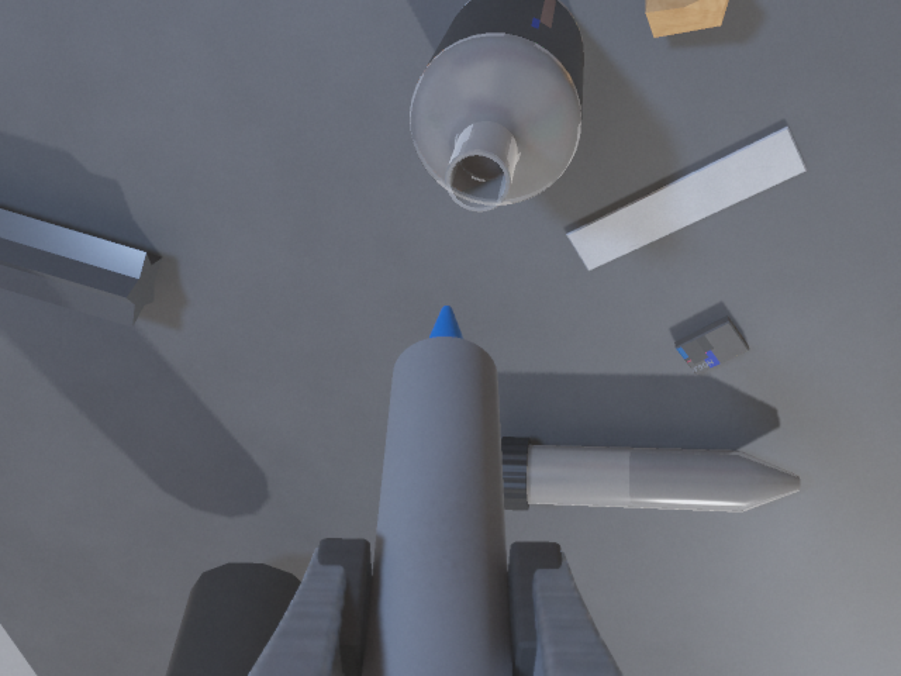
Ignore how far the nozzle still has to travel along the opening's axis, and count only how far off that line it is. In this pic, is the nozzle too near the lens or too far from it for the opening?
Too far

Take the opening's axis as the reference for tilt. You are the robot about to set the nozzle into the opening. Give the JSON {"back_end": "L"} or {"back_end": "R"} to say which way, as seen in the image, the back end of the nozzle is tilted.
{"back_end": "R"}

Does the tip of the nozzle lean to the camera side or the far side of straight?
It leans to the camera side, by 2°.

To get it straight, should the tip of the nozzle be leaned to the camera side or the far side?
Lean it 2° to the far side.
